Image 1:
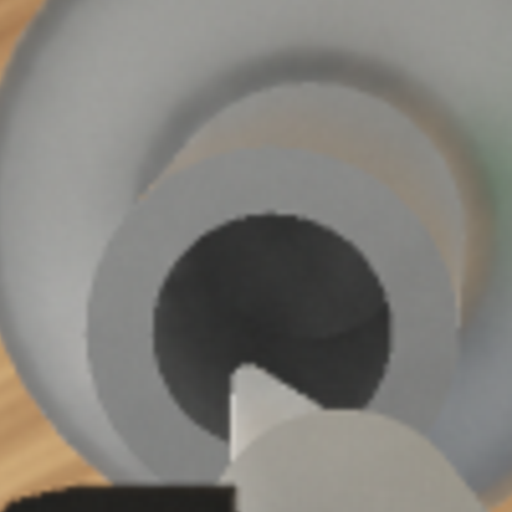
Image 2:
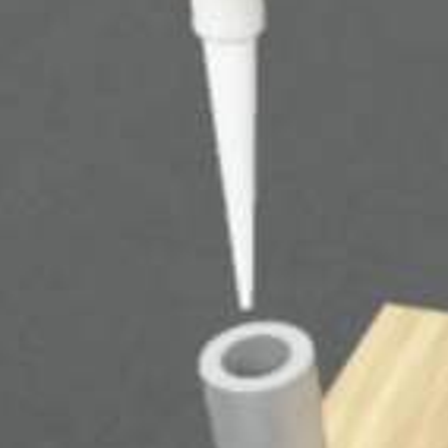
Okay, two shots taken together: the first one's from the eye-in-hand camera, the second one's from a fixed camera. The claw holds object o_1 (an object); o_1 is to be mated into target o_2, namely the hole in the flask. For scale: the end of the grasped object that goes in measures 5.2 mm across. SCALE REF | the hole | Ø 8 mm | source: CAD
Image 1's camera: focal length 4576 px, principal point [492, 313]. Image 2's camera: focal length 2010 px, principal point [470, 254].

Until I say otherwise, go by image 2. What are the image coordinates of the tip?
[246, 305]
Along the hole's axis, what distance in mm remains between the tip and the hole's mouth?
7.4 mm
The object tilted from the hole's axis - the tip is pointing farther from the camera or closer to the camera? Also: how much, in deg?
4° closer
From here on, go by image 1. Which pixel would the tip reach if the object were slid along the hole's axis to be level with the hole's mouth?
[259, 352]
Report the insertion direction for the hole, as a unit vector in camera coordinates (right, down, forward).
[0.00, -0.12, 0.99]
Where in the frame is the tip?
[248, 381]
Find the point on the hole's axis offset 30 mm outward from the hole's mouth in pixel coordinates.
[219, 466]
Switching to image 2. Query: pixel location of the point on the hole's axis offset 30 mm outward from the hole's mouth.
[212, 121]
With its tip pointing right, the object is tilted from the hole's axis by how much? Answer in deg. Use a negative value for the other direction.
-6
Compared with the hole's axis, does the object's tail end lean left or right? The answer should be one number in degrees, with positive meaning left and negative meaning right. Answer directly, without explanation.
-6
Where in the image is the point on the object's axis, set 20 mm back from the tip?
[236, 138]
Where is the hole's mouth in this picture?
[256, 356]
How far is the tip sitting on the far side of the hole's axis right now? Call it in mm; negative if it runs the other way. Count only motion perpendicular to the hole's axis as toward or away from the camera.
-0.8
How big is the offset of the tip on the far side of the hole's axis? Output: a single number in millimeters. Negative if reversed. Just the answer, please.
-0.8
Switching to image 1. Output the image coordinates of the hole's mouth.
[272, 332]
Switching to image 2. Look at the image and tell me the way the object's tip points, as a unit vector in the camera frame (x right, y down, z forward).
[0.00, 0.87, 0.49]
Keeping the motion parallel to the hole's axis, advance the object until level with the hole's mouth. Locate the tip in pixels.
[256, 360]
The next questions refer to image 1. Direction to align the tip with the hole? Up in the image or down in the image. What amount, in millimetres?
0.7 mm up
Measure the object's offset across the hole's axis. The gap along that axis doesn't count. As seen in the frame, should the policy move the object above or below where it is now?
Above
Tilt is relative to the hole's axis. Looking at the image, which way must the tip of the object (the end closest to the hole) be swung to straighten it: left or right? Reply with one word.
right
